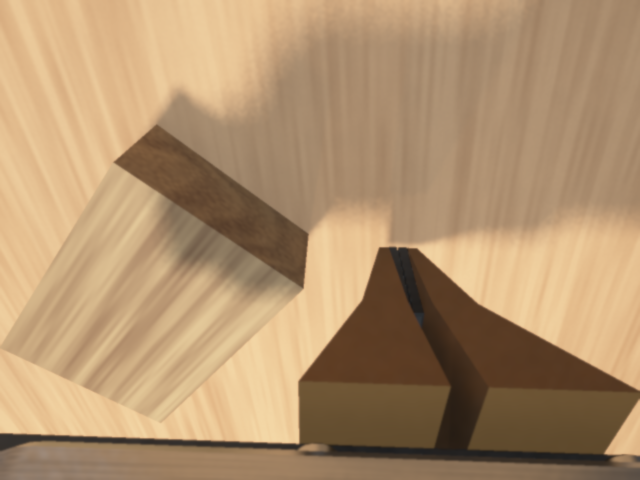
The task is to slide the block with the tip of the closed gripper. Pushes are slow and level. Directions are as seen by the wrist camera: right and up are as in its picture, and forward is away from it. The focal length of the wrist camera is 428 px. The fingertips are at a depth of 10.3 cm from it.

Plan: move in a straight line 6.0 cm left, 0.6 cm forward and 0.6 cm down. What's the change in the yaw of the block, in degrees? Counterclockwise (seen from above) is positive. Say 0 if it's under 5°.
13

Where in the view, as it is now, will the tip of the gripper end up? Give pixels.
(153, 286)
